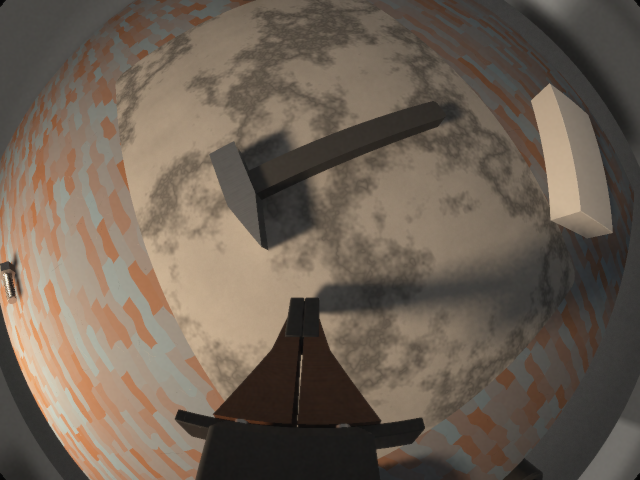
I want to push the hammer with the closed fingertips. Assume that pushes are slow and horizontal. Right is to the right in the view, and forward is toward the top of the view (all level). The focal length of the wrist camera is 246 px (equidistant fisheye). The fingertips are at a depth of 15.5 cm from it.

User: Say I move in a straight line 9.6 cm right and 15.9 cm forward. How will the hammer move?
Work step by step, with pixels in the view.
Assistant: The push goes from [305, 307] to [421, 106].
In the view, it goes mostly up.
The center of mass is at [253, 181].
The push's line passes right of the center of mass.
Pushing up, right of the center of mass, turns it counterclockwise.
Answer: It slides, and turns counterclockwise by about 10° (seen from above).

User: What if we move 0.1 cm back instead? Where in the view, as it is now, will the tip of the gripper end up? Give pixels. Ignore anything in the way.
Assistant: [305, 308]

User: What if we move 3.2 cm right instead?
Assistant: [355, 306]

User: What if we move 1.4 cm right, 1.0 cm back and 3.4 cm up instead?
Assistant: [329, 334]

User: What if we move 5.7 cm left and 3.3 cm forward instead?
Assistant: [223, 255]

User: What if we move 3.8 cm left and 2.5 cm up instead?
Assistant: [236, 310]
